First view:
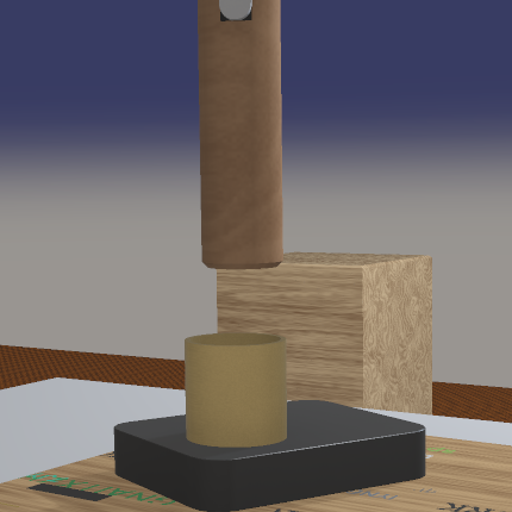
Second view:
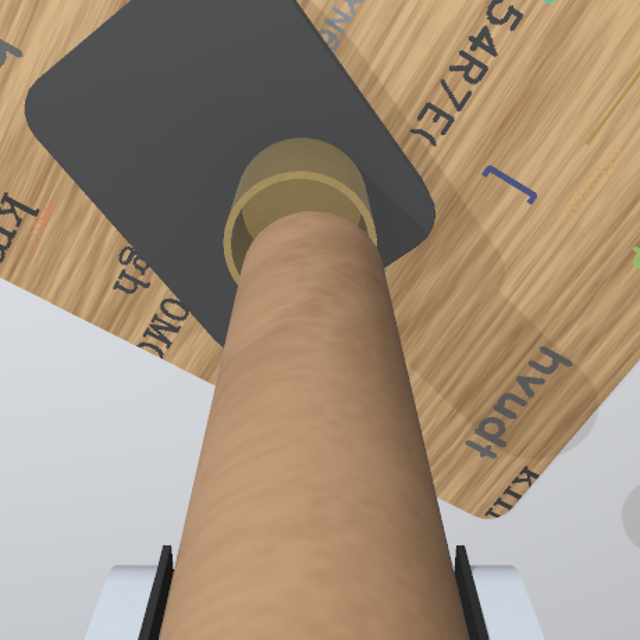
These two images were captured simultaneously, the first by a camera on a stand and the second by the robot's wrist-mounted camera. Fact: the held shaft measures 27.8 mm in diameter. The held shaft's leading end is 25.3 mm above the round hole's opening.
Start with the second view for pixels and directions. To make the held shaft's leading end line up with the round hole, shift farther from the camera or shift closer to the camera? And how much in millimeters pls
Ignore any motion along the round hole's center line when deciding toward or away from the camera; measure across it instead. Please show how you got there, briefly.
The second view: tip at (312, 275), round hole at (300, 246)
The first view: tip at (242, 266), round hole at (235, 339)
Let g be the gap along the axis, d the offset away from the second view's camera, and s the offset to the right in the second view
s ≈ 2.8 mm
In the second view it looks 5.7 mm out along the axis: 0.34 g + 0.94 d - 0.02 s = 5.7
In the first view it looks 24.7 mm out along the axis: 0.99 g + 0.01 d - 0.13 s = 24.7
Solving: g = 25.3 mm, d = -3.0 mm
Final answer: farther, 3.0 mm
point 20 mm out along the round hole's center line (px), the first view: (234, 281)
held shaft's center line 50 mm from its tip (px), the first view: (240, 119)
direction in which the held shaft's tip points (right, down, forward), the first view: [0.02, 1.00, 0.08]
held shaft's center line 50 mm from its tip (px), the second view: (313, 413)
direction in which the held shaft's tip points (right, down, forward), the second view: [0.01, -0.38, 0.92]
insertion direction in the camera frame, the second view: [0.01, -0.38, 0.92]
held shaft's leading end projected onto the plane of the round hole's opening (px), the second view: (312, 233)
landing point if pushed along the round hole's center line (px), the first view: (243, 340)
